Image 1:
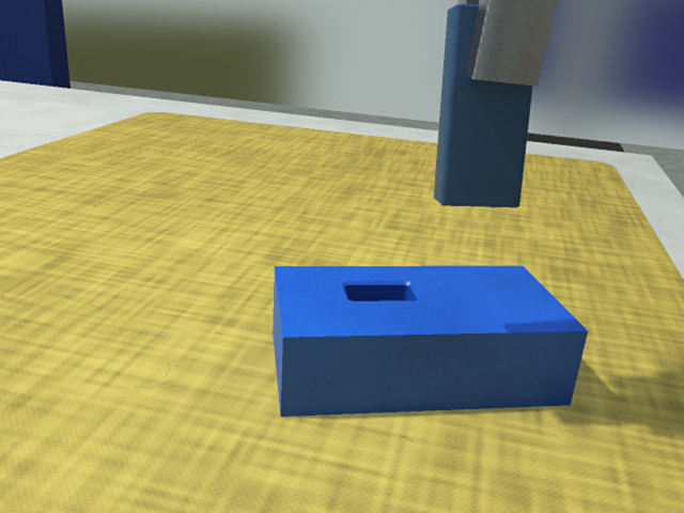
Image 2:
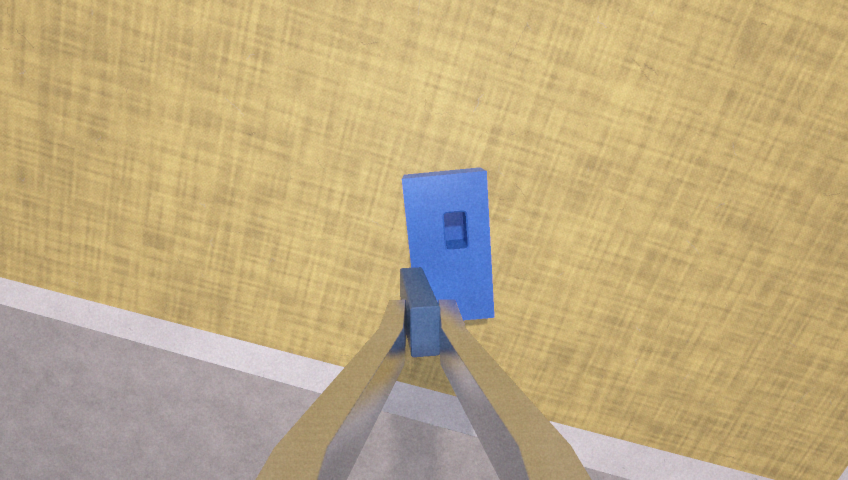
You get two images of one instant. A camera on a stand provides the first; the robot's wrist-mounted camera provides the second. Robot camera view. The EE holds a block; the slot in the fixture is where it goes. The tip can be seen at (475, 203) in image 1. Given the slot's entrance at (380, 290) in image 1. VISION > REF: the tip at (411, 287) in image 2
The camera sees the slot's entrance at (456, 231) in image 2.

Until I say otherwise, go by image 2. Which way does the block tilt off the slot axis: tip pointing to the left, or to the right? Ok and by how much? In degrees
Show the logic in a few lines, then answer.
Tip at (411, 287)
30 mm back along its center line: (419, 312)
If it were straight, that would be at (409, 313)
The difference has a component of 10.0 px to the right
At about 2.37 px/mm, that's 10.0 / 2.37 = 4.2 mm
Its back end leans asin(4.2 / 30) = 8° that way, so its tip points to the left
So: Left, 8°

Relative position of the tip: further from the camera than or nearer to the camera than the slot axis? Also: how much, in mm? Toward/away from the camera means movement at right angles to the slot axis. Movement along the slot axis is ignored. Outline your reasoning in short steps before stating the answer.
Image 2: tip at (411, 287), slot at (456, 231)
Image 1: tip at (475, 203), slot at (380, 290)
Let g be the gap along the axis, d the offset away from image 2's camera, and s the offset to the right in image 2
s ≈ -26.6 mm
In image 2 it looks 18.9 mm out along the axis: 0.25 g + 0.94 d + 0.23 s = 18.9
In image 1 it looks 25.3 mm out along the axis: 0.9 g + 0.11 d + 0.42 s = 25.3
Solving: g = 38.5 mm, d = 16.4 mm
So: Further, 16.4 mm

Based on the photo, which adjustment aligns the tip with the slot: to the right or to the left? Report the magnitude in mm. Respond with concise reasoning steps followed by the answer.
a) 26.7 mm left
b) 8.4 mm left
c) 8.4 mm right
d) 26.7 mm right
Tip at (411, 287), slot at (456, 231)
Gap along the axis ≈ 38.4 mm
Pushed straight in, it lands at (413, 263)
Its miss has a component of 45.6 px to the left
Scale that way ≈ 1.71 px/mm
Offset = 45.6 / 1.71 = 26.7 mm
So: d

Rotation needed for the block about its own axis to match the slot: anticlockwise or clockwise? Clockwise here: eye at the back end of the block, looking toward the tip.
Anticlockwise
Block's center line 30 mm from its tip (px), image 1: (486, 85)
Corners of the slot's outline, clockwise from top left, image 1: (343, 282), (409, 282), (418, 299), (349, 300)
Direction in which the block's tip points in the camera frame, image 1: [-0.04, 0.97, 0.25]
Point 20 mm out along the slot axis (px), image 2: (459, 240)
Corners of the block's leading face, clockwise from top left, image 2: (400, 268), (421, 267), (422, 305), (401, 306)
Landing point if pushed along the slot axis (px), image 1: (456, 331)

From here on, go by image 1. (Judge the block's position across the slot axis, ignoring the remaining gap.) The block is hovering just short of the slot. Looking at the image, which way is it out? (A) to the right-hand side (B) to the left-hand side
A
